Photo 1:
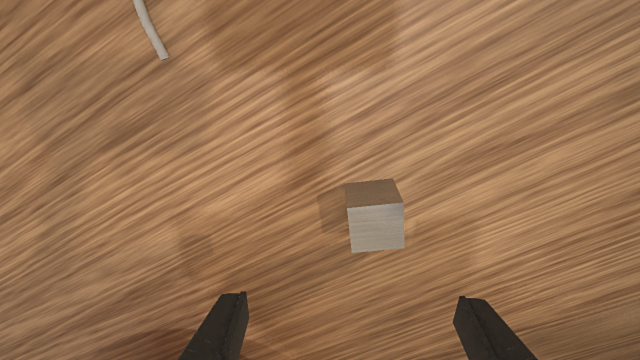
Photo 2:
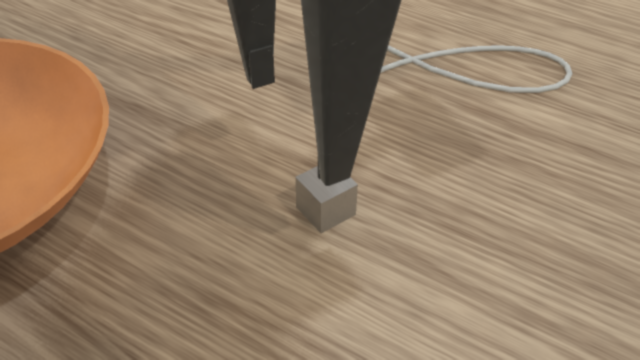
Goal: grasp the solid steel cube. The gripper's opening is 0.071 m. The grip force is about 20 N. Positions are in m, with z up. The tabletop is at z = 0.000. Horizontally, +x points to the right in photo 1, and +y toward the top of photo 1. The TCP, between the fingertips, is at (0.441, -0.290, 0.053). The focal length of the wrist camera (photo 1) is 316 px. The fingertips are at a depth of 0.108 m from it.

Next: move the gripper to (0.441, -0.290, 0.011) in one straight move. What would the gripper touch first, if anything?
Nothing

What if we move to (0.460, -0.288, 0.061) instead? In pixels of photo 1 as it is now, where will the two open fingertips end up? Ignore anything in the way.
(302, 319) and (526, 324)

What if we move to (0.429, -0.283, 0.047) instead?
(215, 274) and (416, 278)

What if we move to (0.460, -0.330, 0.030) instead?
(308, 329) and (462, 333)

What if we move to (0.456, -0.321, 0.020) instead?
(300, 298) and (448, 301)

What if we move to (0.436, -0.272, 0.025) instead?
(247, 215) and (425, 218)
